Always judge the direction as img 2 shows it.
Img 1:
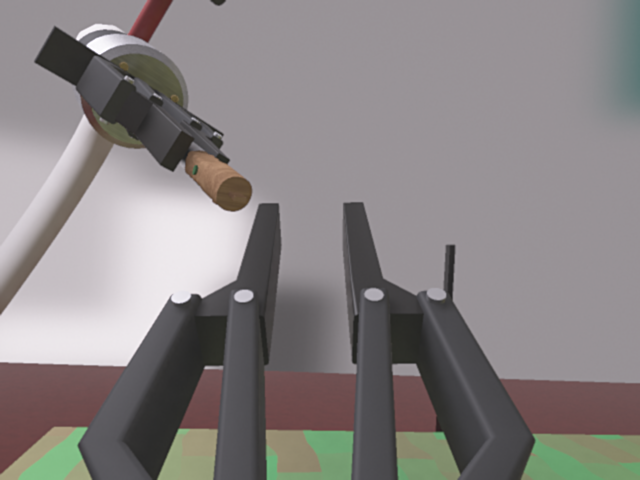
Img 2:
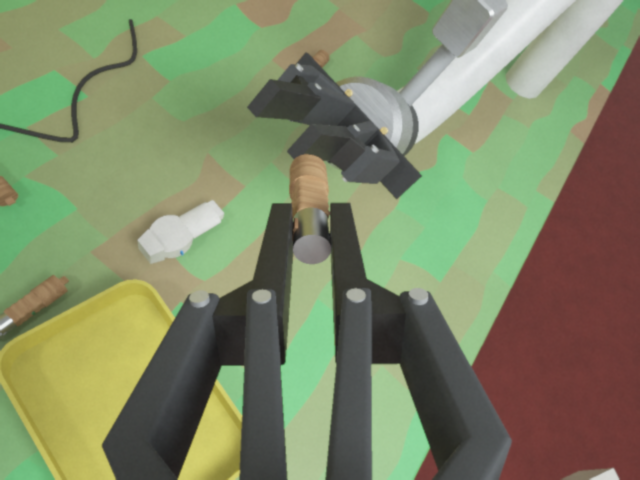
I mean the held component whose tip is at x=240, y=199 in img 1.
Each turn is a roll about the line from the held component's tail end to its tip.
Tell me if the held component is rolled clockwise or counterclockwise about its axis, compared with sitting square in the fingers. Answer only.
clockwise

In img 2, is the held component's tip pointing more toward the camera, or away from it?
away

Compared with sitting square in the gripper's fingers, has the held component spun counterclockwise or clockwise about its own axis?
clockwise
